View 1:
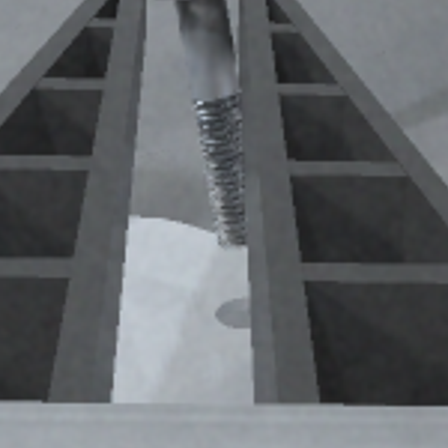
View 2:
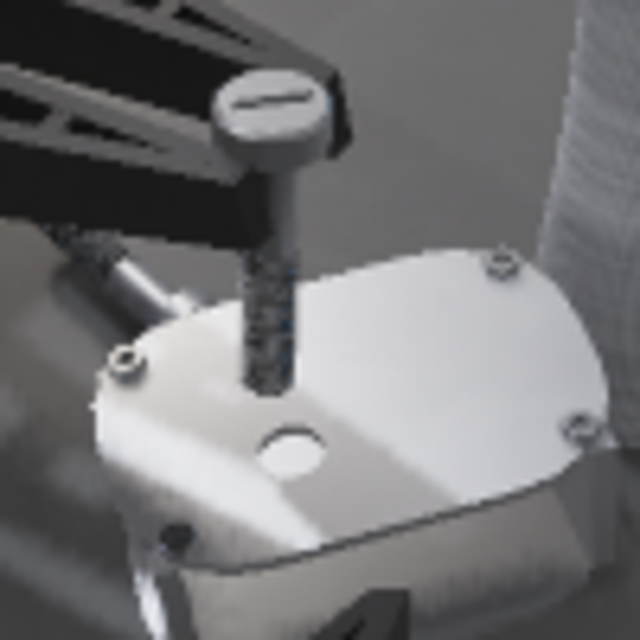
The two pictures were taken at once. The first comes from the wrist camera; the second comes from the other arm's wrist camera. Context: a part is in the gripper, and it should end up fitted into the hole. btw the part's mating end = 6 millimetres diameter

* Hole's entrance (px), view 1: [245, 312]
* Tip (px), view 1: [242, 239]
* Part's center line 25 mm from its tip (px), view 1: [206, 38]
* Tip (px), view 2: [268, 379]
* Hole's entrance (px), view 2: [290, 450]
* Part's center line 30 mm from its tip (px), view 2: [271, 148]
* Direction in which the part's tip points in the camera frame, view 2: [-0.18, 0.66, 0.73]
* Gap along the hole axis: 10 mm
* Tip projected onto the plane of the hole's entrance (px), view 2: [279, 445]
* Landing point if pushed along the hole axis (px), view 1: [246, 319]
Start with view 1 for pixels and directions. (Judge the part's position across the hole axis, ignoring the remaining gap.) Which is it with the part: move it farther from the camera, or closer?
Move it farther from the camera, 2 mm.
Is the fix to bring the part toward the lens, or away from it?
Away from the lens, 2 mm.
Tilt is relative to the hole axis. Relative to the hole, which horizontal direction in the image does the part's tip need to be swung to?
Left
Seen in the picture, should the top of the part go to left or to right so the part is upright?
right
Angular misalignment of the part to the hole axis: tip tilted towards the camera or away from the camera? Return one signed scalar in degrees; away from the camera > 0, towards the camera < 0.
-4
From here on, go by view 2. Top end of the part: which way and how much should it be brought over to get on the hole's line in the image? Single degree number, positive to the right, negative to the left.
-7°
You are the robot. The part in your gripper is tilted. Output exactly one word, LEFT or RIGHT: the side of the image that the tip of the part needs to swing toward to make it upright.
RIGHT
